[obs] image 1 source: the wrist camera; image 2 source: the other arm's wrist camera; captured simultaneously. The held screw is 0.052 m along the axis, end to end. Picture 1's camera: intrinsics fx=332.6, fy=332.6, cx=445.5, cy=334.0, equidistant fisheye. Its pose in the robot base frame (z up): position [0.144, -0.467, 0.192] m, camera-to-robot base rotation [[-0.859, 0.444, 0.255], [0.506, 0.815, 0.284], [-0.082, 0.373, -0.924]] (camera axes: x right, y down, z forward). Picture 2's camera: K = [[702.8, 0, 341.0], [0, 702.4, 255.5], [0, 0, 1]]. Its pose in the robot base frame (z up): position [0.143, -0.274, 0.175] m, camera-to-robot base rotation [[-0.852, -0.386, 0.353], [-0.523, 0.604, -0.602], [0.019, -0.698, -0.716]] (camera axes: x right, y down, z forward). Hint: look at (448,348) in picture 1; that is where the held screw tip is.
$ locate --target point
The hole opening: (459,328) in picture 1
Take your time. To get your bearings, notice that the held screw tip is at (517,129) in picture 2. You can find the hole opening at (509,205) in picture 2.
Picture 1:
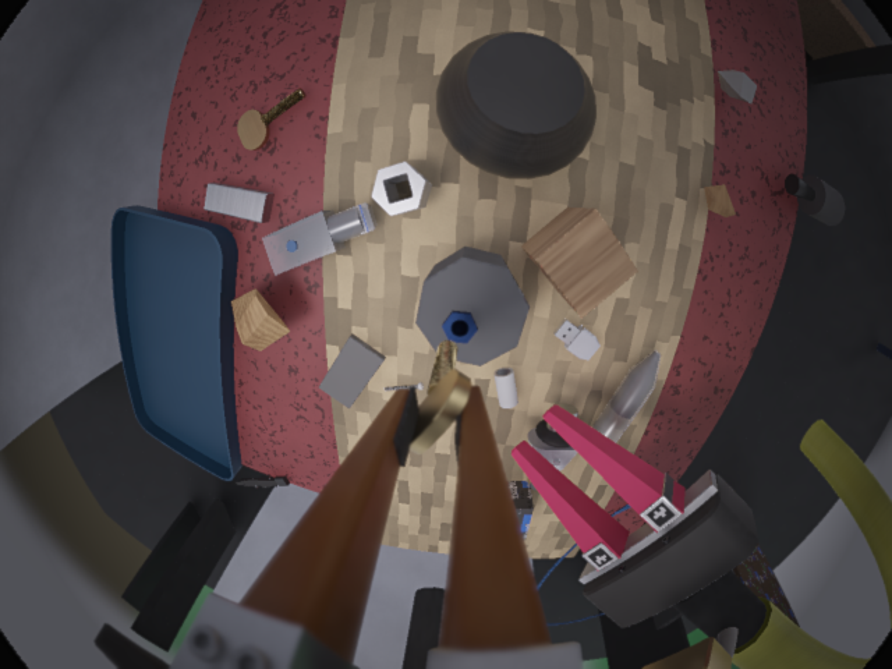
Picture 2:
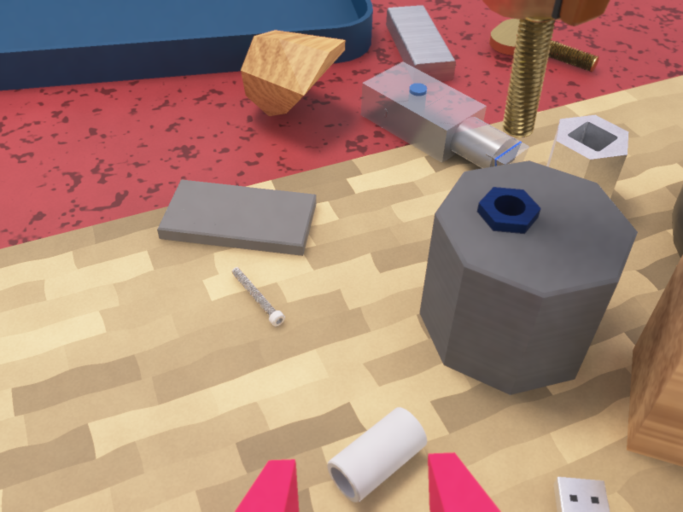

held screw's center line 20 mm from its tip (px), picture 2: (530,58)
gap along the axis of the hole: 22.8 mm
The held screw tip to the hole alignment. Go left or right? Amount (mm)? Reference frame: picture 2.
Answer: 2.7 mm right
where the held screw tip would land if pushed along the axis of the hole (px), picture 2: (501,197)
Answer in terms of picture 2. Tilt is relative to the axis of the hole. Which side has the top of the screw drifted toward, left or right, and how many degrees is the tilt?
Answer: Left, 3°
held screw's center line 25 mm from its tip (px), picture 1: (441,382)
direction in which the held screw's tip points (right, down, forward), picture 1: [0.10, -0.42, 0.90]
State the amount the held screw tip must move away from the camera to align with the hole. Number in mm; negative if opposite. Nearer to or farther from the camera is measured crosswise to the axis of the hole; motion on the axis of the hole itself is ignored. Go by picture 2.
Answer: -2.6
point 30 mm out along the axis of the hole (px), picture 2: (533,112)
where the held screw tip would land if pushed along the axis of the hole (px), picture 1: (451,328)
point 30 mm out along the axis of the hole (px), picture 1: (456,356)
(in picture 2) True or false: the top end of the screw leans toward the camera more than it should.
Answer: True
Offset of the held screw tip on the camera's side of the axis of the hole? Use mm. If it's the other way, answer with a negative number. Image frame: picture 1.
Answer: -0.5
